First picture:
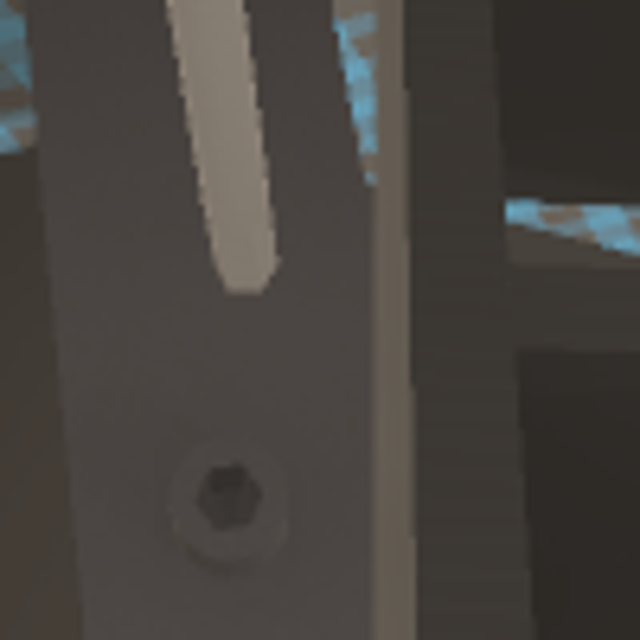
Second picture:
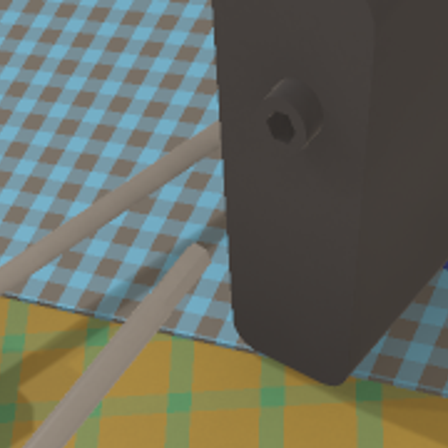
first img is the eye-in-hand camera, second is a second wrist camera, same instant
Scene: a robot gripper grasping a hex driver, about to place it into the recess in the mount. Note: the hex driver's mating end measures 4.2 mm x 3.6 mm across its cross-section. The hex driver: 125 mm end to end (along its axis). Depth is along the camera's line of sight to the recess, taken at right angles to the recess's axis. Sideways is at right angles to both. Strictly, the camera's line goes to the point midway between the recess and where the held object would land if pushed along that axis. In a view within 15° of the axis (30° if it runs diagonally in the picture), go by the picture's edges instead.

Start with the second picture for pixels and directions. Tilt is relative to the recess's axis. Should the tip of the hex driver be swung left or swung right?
It should be swung right.
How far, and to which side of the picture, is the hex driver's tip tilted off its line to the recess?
3° to the left
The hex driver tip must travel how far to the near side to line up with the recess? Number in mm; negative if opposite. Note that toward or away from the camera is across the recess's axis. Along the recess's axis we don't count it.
9.5
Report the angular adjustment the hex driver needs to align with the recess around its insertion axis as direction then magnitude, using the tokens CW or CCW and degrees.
CCW 11
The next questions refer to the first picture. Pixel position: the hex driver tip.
[246, 265]
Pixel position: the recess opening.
[229, 497]
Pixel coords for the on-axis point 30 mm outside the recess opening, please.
[217, 329]
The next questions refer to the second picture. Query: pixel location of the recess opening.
[280, 127]
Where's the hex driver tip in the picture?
[200, 254]
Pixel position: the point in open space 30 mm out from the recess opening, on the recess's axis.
[138, 282]
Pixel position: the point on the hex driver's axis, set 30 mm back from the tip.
[71, 412]
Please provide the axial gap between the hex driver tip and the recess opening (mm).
14.8 mm
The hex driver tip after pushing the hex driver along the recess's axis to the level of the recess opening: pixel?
[264, 183]
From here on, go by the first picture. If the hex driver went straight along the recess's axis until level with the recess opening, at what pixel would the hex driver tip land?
[250, 349]
